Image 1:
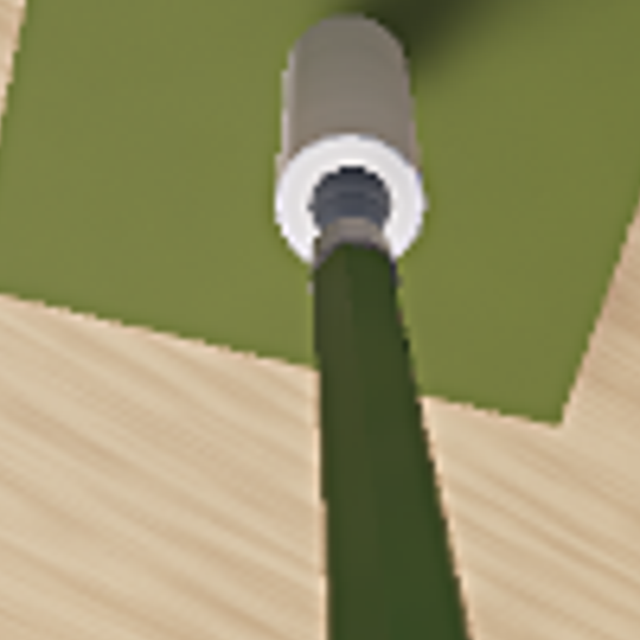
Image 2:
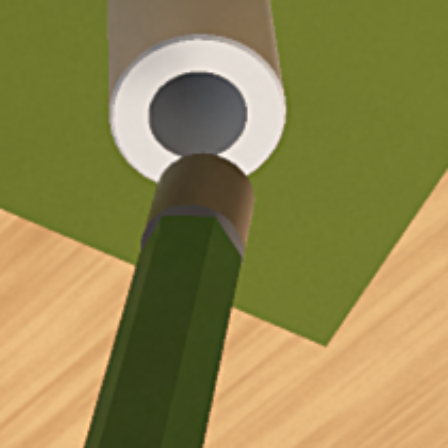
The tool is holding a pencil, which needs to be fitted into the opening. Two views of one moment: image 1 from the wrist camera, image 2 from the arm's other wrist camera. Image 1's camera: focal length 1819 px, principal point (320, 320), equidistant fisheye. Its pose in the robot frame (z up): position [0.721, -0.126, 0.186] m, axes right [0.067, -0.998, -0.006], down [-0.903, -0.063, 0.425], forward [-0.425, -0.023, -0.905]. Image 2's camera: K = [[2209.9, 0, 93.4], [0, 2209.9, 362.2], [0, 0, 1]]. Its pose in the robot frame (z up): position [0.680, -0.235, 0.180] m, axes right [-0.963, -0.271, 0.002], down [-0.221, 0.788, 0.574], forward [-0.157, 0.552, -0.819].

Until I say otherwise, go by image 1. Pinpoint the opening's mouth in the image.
(350, 205)
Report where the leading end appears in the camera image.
(351, 256)
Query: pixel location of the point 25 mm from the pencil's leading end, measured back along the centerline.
(359, 316)
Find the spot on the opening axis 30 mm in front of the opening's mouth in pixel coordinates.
(353, 310)
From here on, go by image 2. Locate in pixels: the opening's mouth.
(197, 115)
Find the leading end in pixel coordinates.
(206, 193)
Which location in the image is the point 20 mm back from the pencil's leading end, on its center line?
(180, 297)
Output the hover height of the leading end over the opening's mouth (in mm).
15
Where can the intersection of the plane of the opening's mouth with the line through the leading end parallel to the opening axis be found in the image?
(199, 116)
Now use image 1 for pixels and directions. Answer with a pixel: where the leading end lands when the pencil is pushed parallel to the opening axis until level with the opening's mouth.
(350, 207)
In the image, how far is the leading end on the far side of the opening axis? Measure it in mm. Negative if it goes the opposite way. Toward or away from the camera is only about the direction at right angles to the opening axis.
0
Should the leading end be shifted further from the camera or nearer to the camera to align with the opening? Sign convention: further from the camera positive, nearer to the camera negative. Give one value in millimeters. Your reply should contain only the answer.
0
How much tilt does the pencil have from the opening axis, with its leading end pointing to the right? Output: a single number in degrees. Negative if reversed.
-1.5
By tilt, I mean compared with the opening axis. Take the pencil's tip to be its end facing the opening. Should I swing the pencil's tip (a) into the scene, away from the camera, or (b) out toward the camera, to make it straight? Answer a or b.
b
